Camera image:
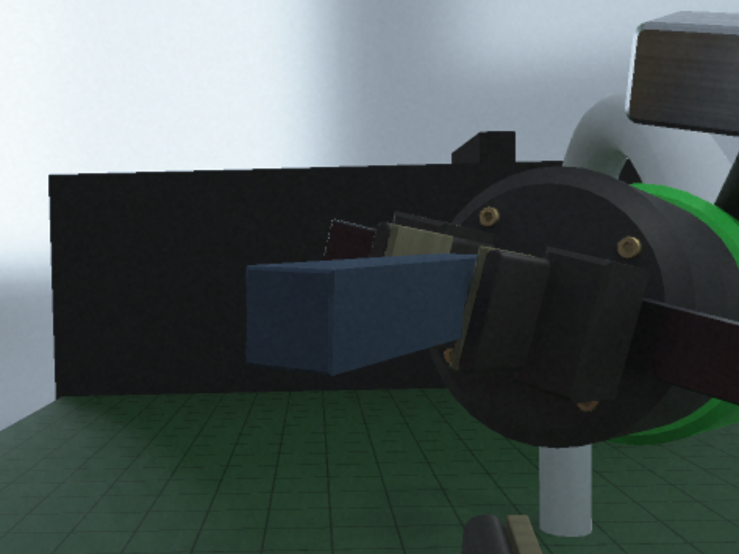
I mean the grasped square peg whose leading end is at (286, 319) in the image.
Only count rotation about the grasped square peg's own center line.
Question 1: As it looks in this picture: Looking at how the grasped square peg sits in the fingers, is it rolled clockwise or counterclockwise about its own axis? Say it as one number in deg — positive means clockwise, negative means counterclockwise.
-11

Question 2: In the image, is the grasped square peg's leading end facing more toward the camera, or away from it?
Toward
